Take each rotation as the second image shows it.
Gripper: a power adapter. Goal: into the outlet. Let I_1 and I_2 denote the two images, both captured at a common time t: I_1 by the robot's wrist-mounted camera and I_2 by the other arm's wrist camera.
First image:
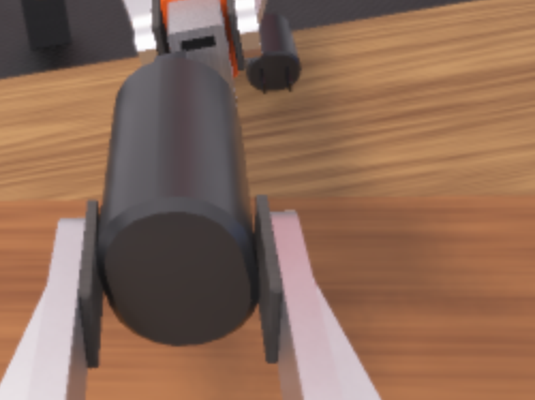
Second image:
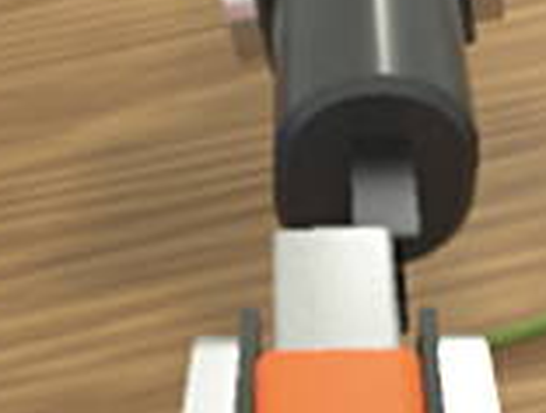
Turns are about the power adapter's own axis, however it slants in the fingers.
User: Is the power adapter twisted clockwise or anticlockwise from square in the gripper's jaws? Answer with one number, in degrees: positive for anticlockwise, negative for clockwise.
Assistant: -12
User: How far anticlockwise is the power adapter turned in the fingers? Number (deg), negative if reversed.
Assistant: -12
